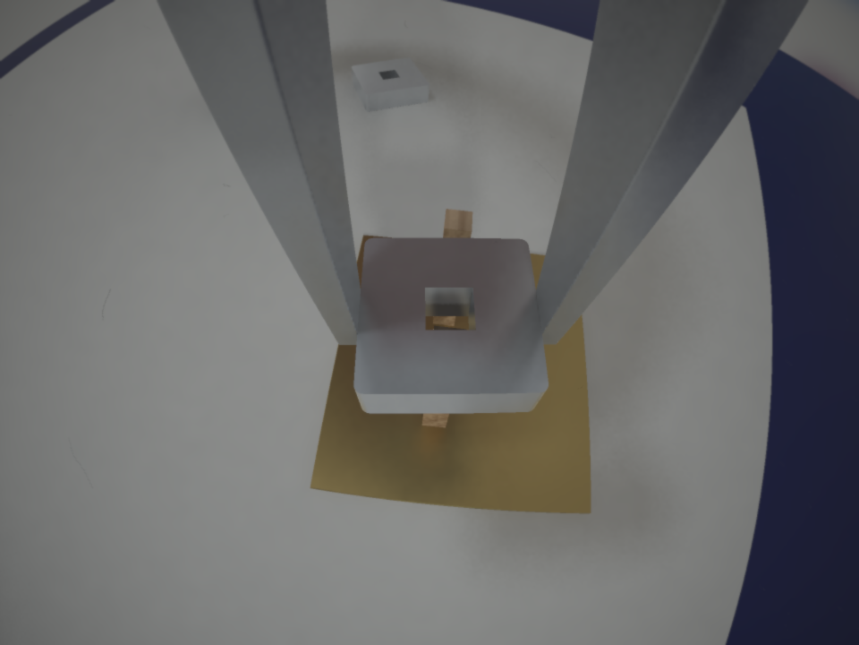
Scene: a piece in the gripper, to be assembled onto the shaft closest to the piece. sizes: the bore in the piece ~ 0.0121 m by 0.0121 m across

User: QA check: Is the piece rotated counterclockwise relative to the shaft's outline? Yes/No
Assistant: Yes
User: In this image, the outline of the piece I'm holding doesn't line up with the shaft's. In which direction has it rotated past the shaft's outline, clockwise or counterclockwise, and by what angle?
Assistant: Counterclockwise, 6°.
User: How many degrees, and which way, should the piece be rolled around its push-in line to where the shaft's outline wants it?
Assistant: 6° clockwise.
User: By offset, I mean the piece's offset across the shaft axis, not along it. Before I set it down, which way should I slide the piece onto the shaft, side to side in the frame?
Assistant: Right
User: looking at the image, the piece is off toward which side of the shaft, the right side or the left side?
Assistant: the left side
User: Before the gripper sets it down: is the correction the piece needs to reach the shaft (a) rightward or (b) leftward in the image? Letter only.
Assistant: a
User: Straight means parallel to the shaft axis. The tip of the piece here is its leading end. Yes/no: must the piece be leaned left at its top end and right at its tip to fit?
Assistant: no
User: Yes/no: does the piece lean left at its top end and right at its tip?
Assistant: yes
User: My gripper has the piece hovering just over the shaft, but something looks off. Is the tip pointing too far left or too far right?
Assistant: Too far right.
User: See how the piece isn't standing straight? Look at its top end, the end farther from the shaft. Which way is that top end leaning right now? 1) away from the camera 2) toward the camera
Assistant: 2
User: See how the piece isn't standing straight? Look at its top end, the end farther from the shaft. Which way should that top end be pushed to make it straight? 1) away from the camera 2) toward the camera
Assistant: 1
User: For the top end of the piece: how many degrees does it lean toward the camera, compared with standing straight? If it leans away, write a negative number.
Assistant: +2°
